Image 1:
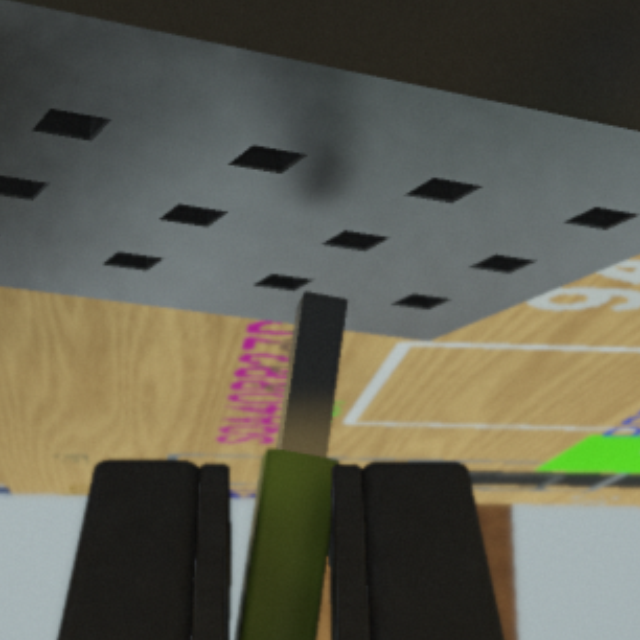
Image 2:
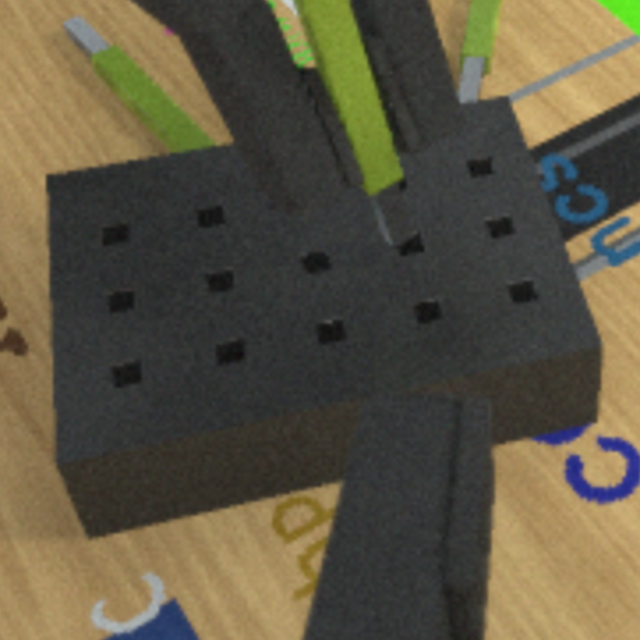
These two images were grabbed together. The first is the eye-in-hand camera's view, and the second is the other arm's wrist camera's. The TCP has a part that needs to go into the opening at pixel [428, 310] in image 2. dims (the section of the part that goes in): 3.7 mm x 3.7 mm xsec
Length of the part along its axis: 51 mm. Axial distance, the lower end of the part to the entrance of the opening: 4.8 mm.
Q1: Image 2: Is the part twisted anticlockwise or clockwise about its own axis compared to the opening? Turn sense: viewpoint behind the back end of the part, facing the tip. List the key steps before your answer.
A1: Across its tip, its midline runs from (388, 241) to (408, 229)
Matched to the opening, that would run from (386, 239) to (410, 232)
So it's rolled about 18° anticlockwise
So: Anticlockwise
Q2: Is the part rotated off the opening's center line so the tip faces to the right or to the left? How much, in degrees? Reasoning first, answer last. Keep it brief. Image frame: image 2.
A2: Tip at (398, 235)
30 mm back along its center line: (351, 94)
If it were straight, that would be at (385, 86)
The difference has a component of 34.0 px to the left
At about 7.5 px/mm, that's 34.0 / 7.5 = 4.5 mm
Its back end leans asin(4.5 / 30) = 9° that way, so its tip points to the right
So: Right, 9°
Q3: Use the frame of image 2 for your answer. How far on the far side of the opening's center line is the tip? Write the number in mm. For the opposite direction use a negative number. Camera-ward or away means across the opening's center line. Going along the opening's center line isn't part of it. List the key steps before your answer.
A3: Image 2: tip at (398, 235), opening at (428, 310)
Image 1: tip at (322, 301), opening at (283, 282)
Let g be the gap along the axis, d the offset away from image 2's camera, and s the offset to the right in image 2
s ≈ -3.5 mm
In image 2 it looks 11.5 mm out along the axis: 0.63 g + 0.78 d + 0.01 s = 11.5
In image 1 it looks 1.5 mm out along the axis: 0.96 g - 0.23 d + 0.16 s = 1.5
Solving: g = 4.8 mm, d = 10.9 mm
So: 10.9
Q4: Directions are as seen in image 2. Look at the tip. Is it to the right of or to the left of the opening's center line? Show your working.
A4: Tip at (398, 235), opening at (428, 310)
Gap along the axis ≈ 4.8 mm
Pushed straight in, it lands at (400, 257)
Its miss has a component of 23.6 px to the left
Scale that way ≈ 6.69 px/mm
Offset = 23.6 / 6.69 = 3.5 mm
So: Left
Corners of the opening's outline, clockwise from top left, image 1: (254, 285), (272, 274), (312, 279), (292, 290)
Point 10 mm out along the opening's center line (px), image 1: (282, 391)
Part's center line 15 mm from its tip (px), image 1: (297, 480)
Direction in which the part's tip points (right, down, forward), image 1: [0.15, -0.92, 0.37]
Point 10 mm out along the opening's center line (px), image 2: (425, 266)
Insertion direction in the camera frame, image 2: [-0.03, 0.70, 0.71]
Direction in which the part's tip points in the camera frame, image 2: [0.12, 0.67, 0.74]
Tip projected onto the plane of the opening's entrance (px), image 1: (321, 245)
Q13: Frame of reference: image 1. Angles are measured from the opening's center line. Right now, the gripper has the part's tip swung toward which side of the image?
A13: Right
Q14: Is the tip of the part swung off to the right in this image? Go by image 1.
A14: Yes.
